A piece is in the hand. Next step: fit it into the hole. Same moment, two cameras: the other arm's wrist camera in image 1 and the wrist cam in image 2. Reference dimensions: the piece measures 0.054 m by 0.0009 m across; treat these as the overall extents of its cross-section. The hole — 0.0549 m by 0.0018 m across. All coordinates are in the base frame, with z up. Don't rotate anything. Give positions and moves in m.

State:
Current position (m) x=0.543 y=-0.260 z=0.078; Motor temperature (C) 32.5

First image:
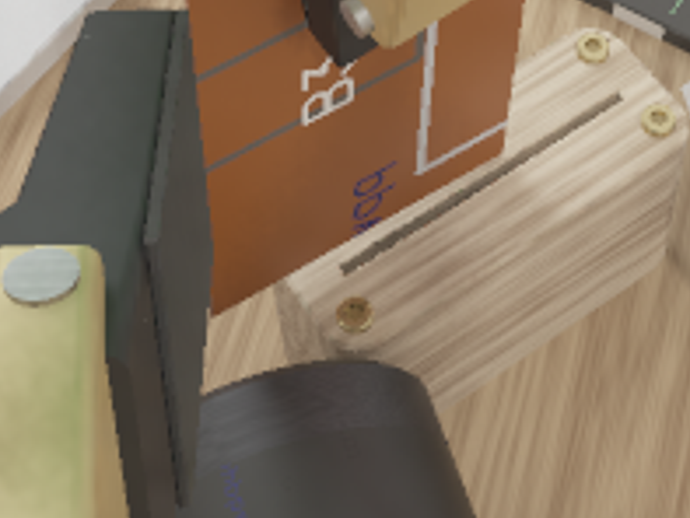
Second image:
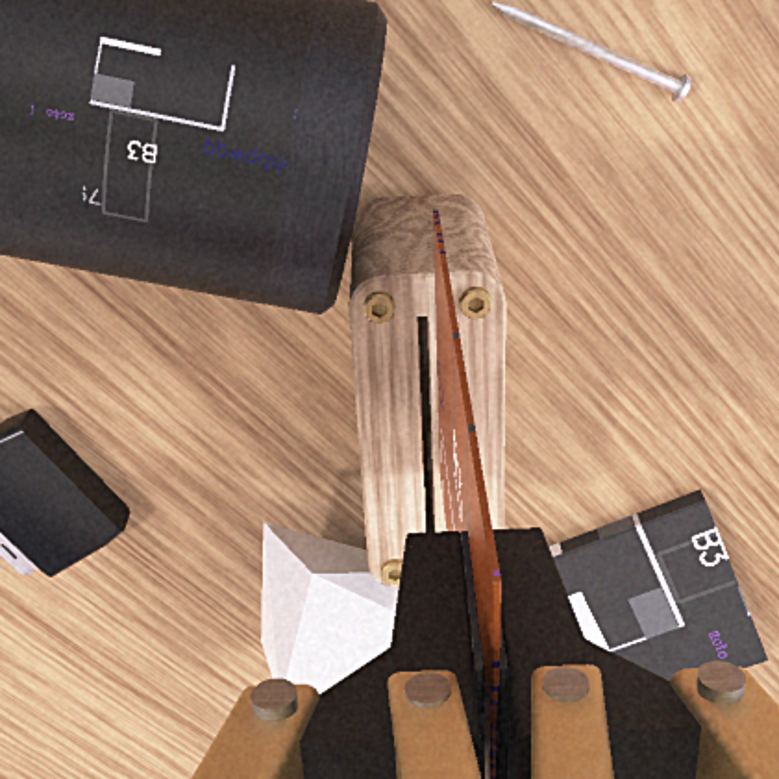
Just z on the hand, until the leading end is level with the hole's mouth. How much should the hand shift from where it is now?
x=0.000 y=0.000 z=-0.003

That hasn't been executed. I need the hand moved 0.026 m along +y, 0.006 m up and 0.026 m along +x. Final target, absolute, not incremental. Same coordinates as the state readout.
x=0.569 y=-0.234 z=0.084
